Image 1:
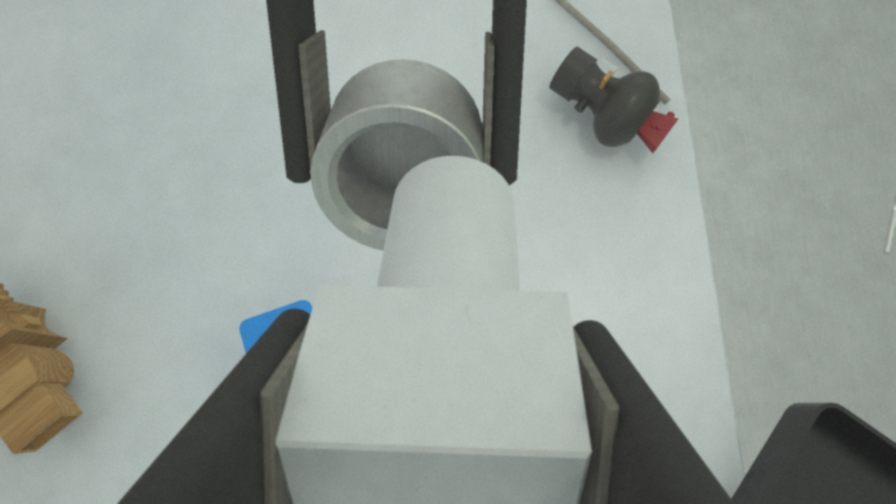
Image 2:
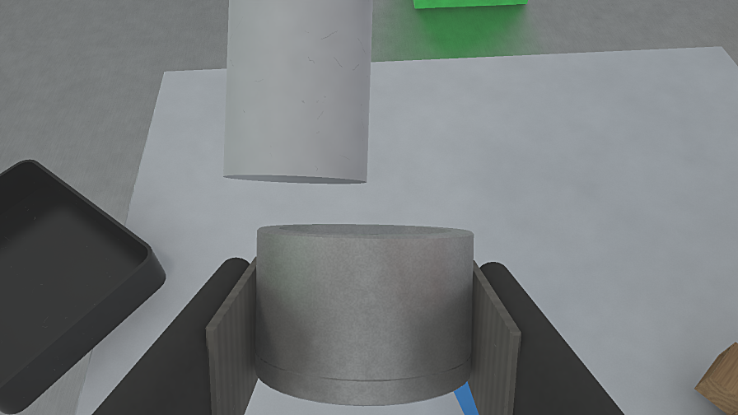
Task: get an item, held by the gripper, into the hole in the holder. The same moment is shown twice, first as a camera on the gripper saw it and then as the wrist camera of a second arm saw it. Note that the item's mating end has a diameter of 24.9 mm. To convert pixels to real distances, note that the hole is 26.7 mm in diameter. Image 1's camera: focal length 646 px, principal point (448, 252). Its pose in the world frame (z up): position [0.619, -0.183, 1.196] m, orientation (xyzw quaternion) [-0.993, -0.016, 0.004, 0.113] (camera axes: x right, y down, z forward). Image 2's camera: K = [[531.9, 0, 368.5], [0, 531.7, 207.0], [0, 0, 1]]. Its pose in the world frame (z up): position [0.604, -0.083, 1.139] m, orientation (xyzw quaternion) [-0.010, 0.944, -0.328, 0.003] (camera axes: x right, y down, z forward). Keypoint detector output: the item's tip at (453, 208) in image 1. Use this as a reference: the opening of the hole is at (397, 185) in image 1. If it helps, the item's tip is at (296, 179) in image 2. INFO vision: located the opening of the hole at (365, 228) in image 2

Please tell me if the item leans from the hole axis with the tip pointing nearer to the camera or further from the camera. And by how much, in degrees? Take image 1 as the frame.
1 deg nearer
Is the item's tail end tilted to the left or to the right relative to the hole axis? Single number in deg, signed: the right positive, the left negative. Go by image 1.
-1
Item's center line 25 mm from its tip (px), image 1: (448, 290)
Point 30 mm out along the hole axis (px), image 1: (382, 275)
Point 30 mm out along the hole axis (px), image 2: (368, 58)
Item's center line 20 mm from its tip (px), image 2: (299, 66)
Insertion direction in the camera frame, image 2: [-0.02, 1.00, 0.01]
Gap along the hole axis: 8 mm
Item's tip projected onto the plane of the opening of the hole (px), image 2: (295, 227)
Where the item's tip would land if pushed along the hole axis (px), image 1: (454, 186)
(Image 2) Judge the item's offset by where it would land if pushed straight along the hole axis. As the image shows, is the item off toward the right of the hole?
No
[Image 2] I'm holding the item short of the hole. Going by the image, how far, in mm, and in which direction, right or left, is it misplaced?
12 mm, left
